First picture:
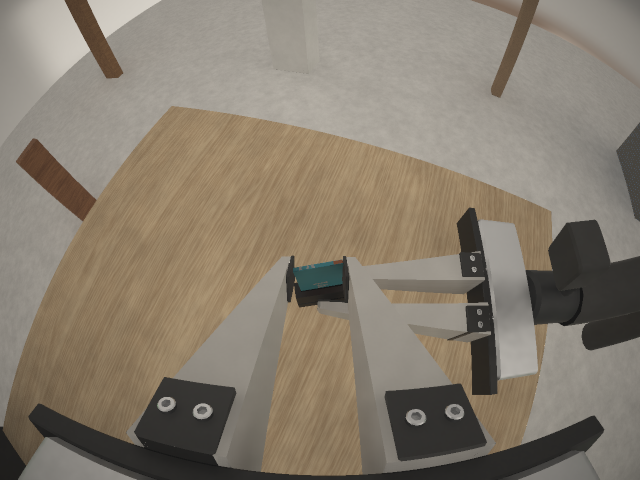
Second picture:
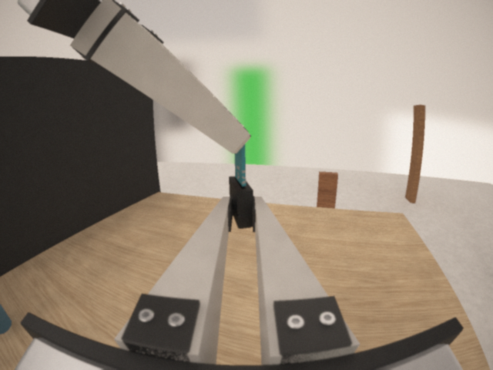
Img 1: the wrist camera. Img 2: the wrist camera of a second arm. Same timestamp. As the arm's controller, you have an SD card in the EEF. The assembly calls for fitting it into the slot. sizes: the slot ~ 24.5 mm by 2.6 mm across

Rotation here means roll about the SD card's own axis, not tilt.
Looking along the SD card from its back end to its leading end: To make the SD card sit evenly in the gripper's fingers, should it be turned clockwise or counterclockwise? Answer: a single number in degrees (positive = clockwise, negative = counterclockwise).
10
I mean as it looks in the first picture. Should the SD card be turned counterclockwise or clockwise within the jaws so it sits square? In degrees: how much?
Clockwise, 10°
